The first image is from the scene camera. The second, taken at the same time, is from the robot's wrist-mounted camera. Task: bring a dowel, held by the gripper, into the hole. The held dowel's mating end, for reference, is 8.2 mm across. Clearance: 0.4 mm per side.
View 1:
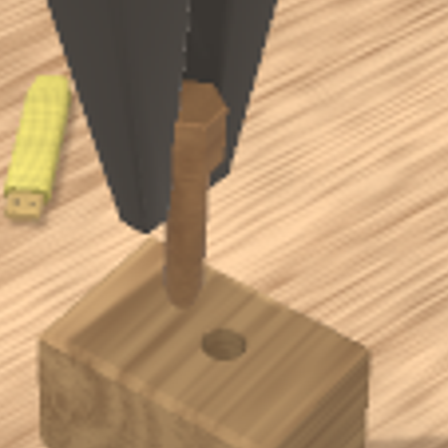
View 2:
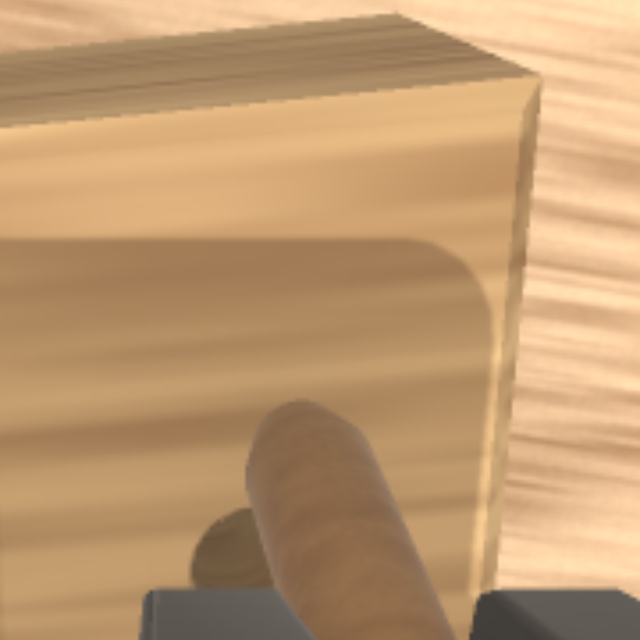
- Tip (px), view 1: (182, 297)
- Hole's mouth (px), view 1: (223, 343)
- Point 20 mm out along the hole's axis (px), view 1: (225, 270)
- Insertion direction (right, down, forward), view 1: [0.02, 0.77, 0.64]
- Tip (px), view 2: (297, 439)
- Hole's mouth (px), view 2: (254, 566)
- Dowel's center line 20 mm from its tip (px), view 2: (352, 590)
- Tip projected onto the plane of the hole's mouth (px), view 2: (278, 414)
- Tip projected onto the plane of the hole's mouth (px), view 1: (182, 315)

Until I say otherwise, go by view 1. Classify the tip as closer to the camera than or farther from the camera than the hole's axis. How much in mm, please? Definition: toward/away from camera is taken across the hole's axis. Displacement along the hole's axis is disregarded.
Farther, 7.8 mm

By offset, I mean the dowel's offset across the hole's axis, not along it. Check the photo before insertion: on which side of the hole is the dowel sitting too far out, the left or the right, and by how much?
The left, 8.4 mm

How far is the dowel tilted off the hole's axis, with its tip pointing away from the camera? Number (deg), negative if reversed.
7

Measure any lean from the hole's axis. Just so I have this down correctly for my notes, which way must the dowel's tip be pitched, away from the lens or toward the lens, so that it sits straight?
Toward

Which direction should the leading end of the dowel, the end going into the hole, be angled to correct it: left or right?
right

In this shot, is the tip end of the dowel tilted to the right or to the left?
It's tilted to the left.
